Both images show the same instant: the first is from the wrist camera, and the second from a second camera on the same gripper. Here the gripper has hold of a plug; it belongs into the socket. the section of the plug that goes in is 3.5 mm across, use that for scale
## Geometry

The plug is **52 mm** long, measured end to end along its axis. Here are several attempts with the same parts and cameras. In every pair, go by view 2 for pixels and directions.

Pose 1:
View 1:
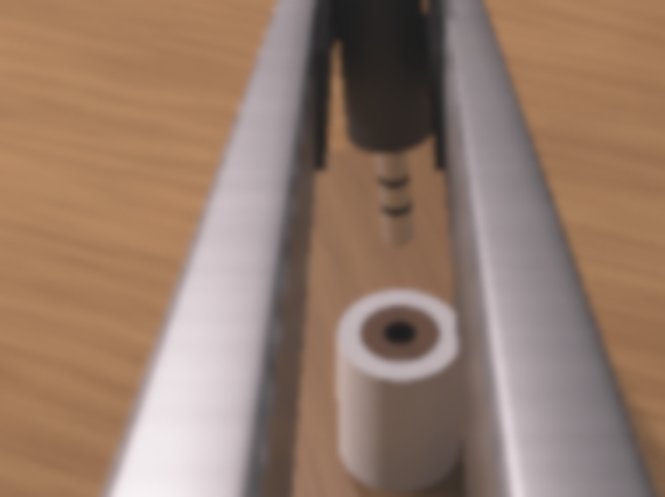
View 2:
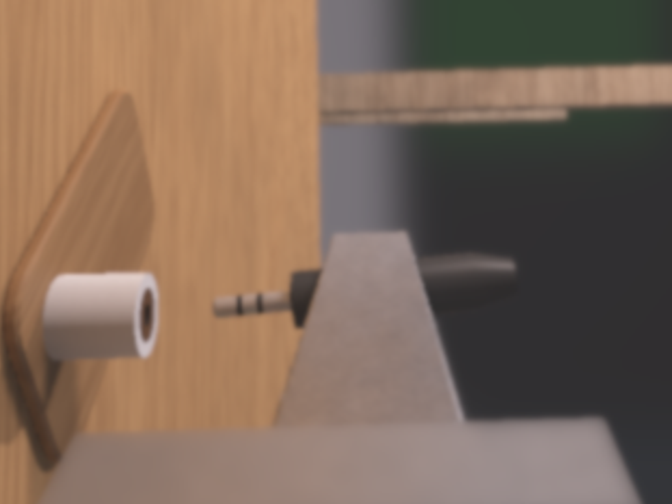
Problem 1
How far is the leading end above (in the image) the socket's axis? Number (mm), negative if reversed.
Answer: 0.8
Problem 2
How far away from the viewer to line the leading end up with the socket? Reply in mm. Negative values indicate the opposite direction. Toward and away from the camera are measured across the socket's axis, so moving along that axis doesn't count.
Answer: -1.2
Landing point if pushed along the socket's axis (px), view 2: [149, 310]

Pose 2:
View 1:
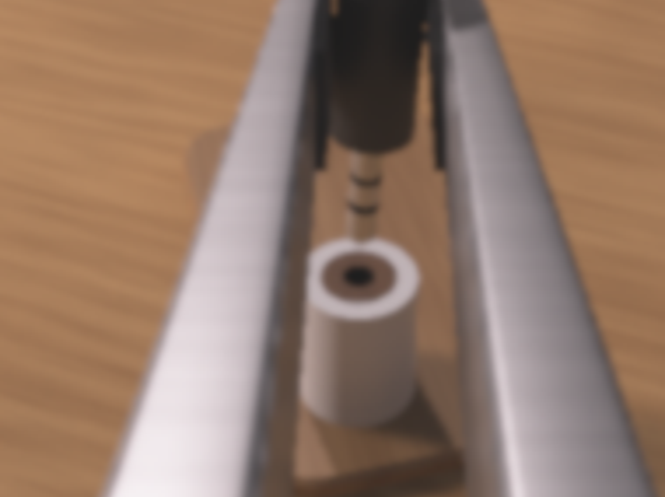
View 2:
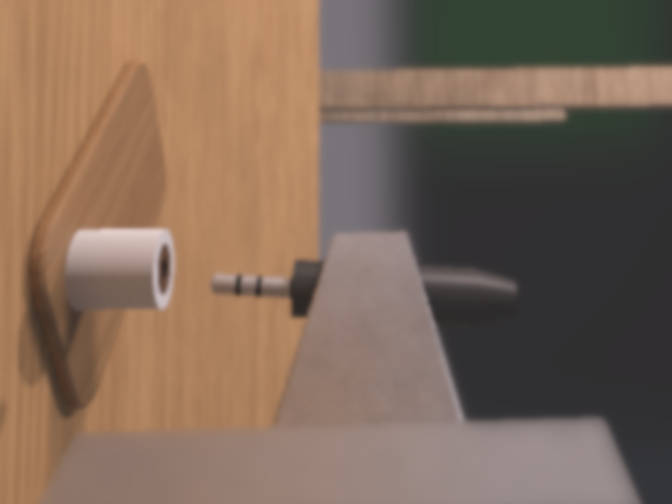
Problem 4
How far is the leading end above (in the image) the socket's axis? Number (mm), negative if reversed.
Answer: -2.7
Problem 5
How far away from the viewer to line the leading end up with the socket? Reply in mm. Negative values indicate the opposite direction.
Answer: 4.9
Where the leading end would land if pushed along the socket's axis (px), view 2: [156, 284]

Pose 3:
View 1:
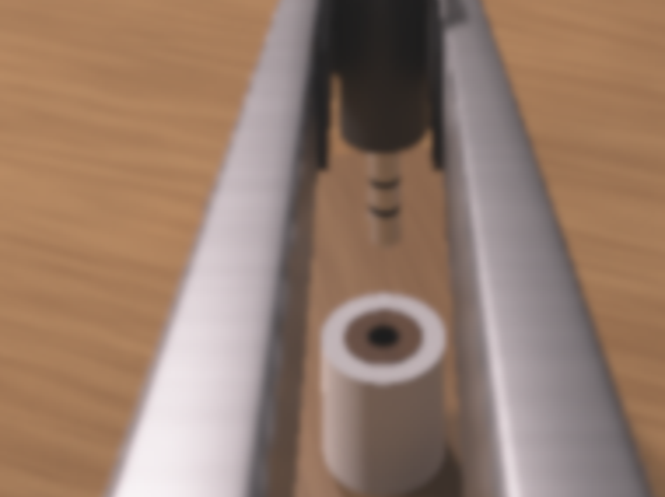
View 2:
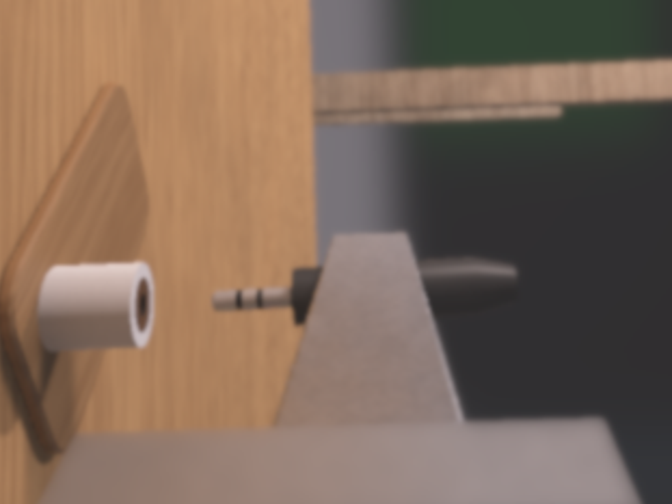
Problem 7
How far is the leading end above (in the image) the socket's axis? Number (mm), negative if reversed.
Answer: 0.0
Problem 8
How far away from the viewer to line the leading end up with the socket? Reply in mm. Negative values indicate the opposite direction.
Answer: -1.0
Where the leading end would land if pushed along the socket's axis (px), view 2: [144, 304]

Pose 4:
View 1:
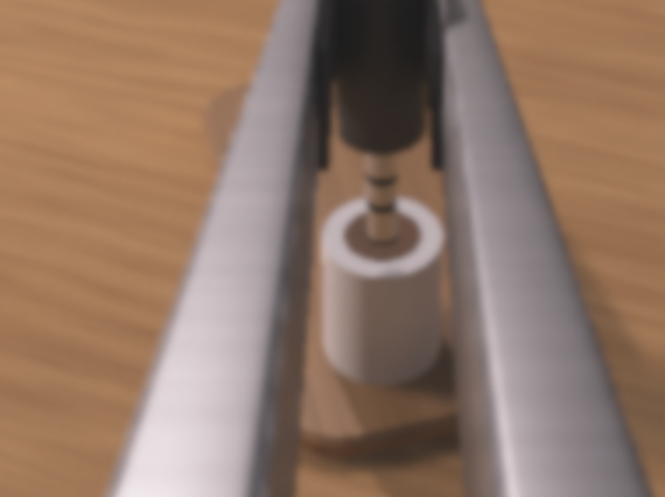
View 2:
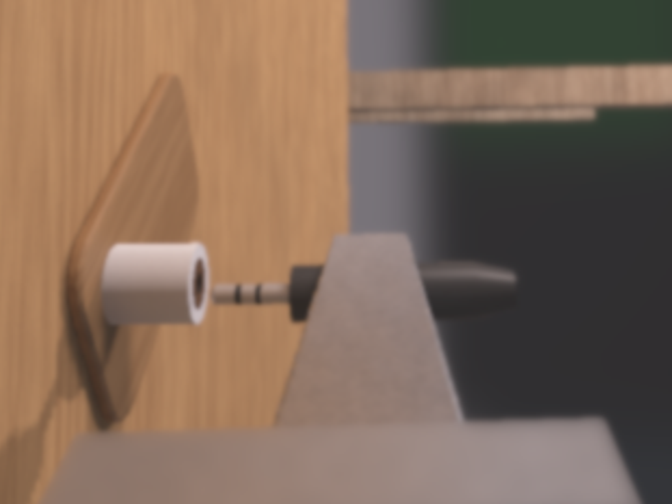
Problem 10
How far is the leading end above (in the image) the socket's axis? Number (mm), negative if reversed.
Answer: -2.0
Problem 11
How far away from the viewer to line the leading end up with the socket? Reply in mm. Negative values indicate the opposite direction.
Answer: 3.8
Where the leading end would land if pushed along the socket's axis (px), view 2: [193, 295]

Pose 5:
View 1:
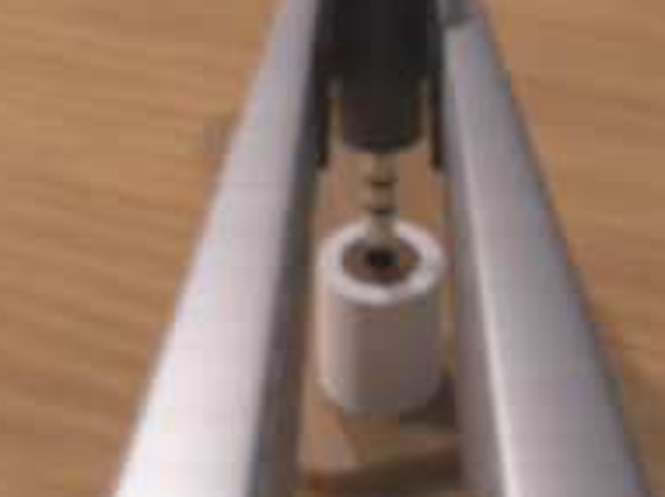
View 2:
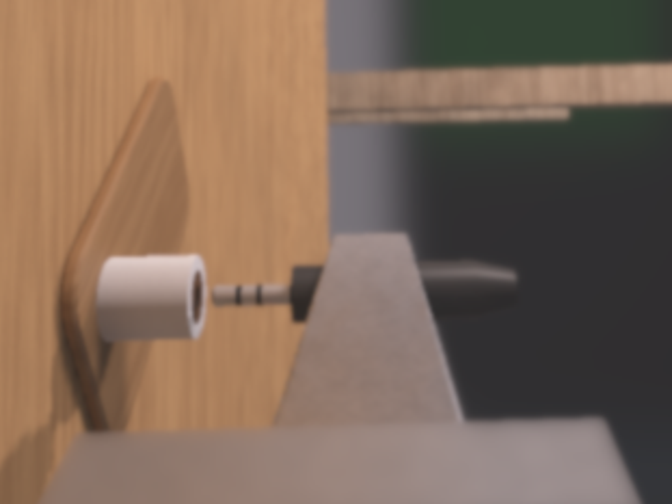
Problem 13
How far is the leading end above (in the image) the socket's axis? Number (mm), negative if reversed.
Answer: 0.0
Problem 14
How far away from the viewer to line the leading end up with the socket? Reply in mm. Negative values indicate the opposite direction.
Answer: 0.0
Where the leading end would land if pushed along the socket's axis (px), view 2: [197, 296]

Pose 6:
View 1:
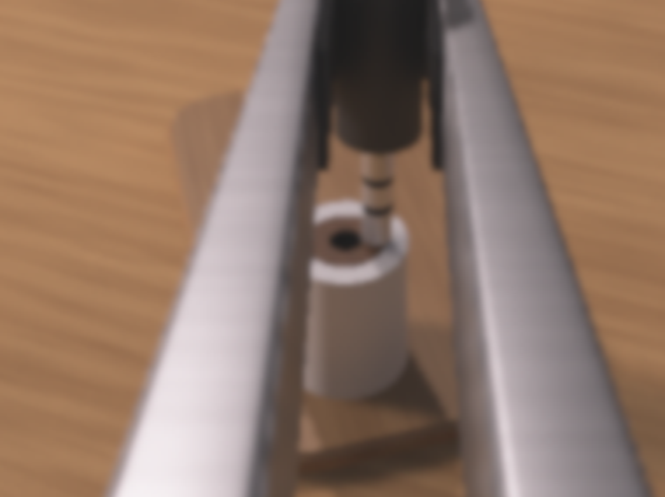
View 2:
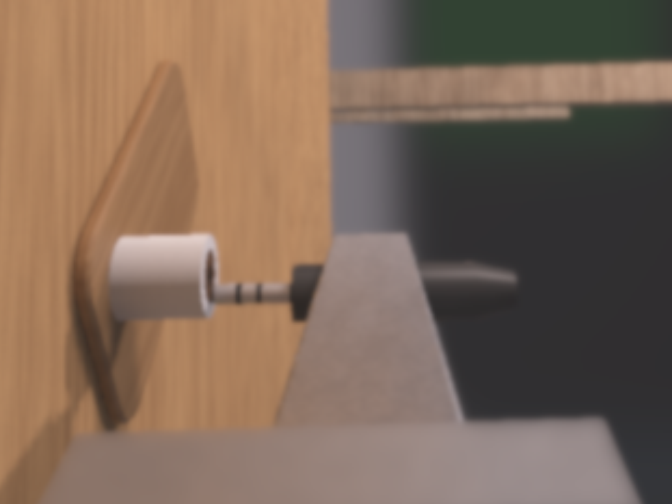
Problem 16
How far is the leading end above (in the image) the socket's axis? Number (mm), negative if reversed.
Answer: -3.1
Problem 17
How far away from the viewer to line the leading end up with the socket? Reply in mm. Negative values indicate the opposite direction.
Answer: -1.6
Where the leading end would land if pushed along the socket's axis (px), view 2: [211, 294]
